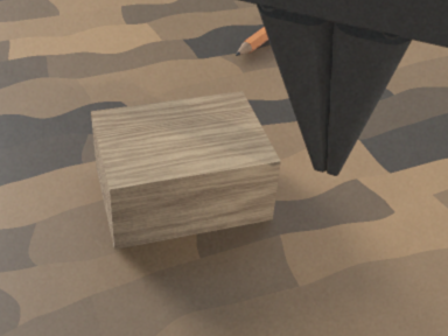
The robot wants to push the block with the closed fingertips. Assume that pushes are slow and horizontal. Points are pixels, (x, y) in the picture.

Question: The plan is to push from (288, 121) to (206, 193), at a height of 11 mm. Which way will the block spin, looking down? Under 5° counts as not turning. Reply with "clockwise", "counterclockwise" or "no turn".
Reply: clockwise
